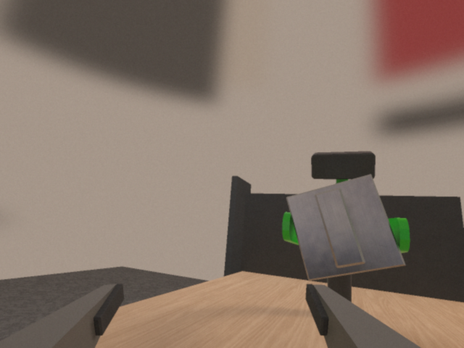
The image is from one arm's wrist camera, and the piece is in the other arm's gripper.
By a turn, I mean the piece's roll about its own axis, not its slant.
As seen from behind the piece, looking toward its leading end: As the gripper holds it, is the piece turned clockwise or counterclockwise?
Clockwise
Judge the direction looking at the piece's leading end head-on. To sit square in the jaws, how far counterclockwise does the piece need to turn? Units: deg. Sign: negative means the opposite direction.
-17
